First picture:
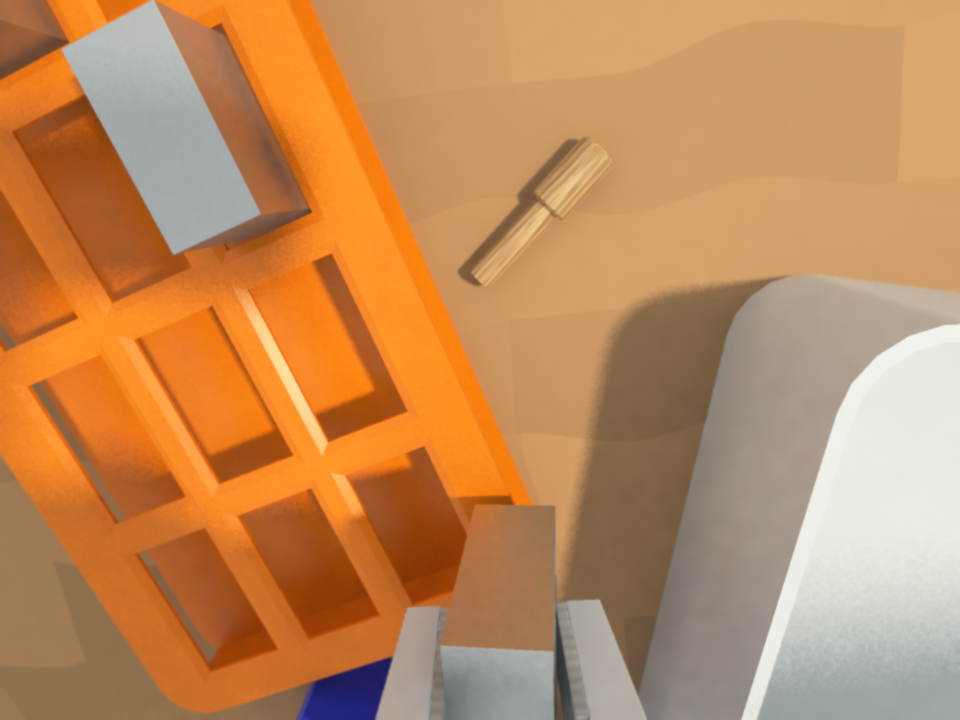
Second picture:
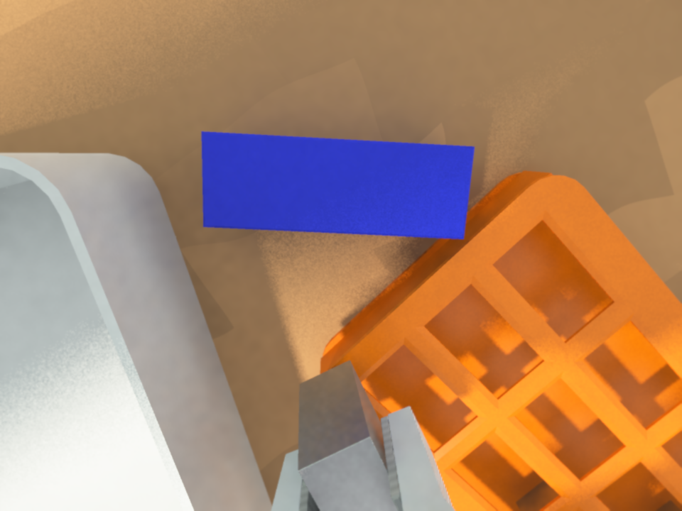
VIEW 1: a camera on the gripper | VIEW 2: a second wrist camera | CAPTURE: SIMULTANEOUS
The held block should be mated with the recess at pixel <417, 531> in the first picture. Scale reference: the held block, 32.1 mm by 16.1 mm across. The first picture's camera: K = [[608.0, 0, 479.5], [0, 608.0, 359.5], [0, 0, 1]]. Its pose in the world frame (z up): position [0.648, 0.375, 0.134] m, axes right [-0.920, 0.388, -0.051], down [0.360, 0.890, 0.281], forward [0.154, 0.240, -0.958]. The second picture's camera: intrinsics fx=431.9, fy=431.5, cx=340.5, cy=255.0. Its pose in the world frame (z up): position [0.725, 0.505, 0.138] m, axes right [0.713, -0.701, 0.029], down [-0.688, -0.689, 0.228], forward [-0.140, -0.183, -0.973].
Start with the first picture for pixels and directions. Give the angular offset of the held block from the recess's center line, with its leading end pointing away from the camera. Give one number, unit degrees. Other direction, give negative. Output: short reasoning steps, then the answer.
Leading end at (517, 572)
30 mm back along its center line: (505, 691)
If it were straight, that would be at (519, 687)
The difference has a component of 6.1 px farther from the camera
At about 5.02 px/mm, that's 6.1 / 5.02 = 1.2 mm
Its back end leans asin(1.2 / 30) = 2° that way, so its leading end points closer to the camera
=> -2
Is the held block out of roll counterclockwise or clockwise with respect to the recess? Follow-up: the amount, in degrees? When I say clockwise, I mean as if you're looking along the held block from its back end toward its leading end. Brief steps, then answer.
Across its leading end, its midline runs from (479, 571) to (556, 573)
Matched to the recess, that would run from (482, 582) to (554, 562)
So it's rolled about 20° clockwise
=> clockwise, 20 degrees
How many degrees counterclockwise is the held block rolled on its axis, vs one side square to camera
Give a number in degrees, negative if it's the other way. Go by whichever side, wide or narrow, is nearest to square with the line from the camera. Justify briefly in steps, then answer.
Across its leading end, its midline runs from (479, 571) to (556, 573)
Square to the camera, that would run from (479, 567) to (556, 577)
So it's rolled about 7° counterclockwise
=> 7
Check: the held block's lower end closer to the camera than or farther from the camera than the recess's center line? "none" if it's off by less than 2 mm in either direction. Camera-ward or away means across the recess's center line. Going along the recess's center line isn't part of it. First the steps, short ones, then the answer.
The first picture: leading end at (517, 572), recess at (417, 531)
The second picture: leading end at (347, 417), recess at (420, 402)
Let g be the gap along the axis, d the offset away from the first picture's camera, and s the offset to the right in the first picture
s ≈ 21.9 mm
In the first picture it looks 2.8 mm out along the axis: 0.55 g + 0.83 d - 0.12 s = 2.8
In the second picture it looks -2.7 mm out along the axis: 0.56 g - 0.83 d - 0.08 s = -2.7
Solving: g = 4.0 mm, d = 3.9 mm
=> farther
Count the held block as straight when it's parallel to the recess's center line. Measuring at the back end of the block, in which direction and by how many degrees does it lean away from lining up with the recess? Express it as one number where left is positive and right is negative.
+4°
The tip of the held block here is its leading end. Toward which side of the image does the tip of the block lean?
Right
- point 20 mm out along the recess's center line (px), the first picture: (401, 592)
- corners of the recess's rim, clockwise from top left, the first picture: (343, 477), (423, 447), (488, 583), (412, 608)
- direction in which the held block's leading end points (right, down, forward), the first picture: [0.12, -0.31, 0.94]
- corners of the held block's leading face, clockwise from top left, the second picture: (299, 383), (349, 359), (393, 449), (345, 472)
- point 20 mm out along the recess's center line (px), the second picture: (436, 445)
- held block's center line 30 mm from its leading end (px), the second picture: (361, 488)
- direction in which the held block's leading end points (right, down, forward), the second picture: [-0.09, -0.17, 0.98]
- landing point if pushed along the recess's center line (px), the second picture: (347, 409)
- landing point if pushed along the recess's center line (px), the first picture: (517, 560)
